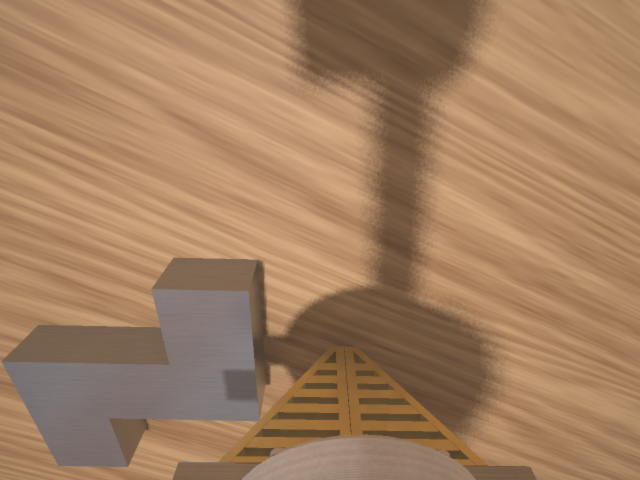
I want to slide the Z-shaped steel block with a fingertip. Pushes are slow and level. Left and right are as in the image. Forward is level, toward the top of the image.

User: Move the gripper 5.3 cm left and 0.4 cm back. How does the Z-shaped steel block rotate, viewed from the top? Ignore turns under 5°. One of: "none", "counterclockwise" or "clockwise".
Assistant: none
